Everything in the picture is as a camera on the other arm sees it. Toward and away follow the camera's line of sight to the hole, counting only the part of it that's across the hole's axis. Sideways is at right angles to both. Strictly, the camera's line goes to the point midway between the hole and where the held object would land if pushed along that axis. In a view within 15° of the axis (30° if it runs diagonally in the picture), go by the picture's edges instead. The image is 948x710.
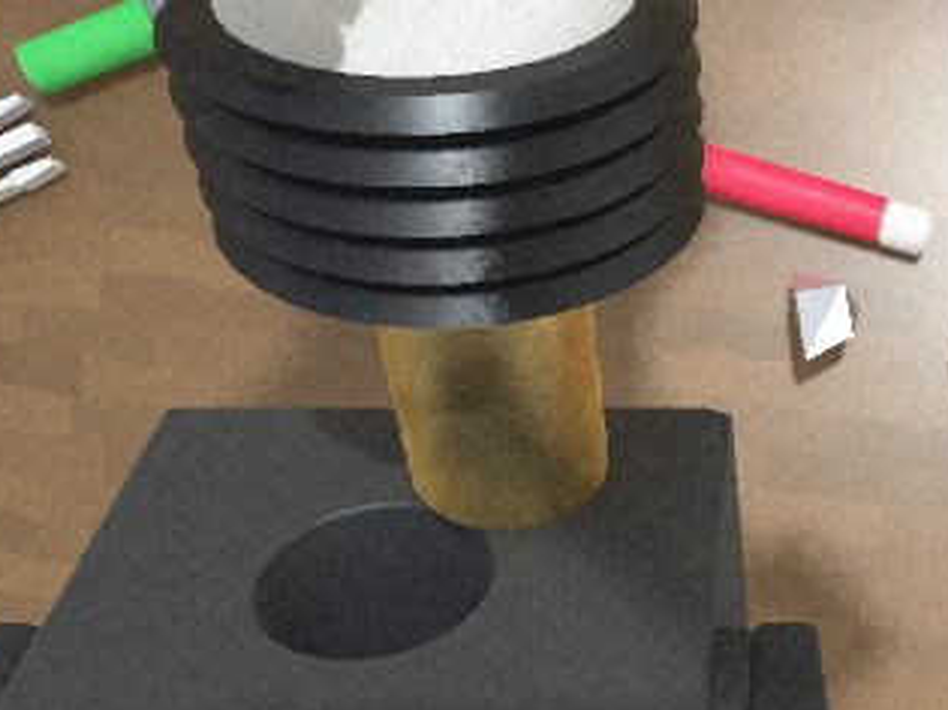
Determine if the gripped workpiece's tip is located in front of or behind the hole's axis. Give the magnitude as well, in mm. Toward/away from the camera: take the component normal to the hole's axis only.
6.9 mm behind
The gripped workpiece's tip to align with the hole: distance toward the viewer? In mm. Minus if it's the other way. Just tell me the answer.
6.9
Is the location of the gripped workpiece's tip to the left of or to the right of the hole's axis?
Right
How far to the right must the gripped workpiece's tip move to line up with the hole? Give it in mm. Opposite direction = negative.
-9.4
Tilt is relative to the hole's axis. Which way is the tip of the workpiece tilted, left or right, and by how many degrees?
Left, 2 degrees
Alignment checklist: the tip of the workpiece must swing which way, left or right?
right
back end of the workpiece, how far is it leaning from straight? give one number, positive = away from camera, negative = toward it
-2°
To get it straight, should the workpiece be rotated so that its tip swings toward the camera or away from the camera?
Toward the camera
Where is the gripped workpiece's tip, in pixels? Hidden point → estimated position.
(512, 471)
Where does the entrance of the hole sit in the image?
(375, 576)
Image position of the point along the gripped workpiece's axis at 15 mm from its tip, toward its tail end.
(475, 254)
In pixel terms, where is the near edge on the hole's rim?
(390, 652)
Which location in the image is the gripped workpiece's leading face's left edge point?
(419, 488)
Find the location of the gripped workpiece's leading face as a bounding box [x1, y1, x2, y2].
[418, 417, 604, 531]
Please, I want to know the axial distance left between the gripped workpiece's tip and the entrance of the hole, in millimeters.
0.4
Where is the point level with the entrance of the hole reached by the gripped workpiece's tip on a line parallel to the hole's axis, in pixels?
(513, 476)
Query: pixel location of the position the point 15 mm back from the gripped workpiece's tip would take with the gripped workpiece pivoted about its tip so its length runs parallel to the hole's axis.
(463, 251)
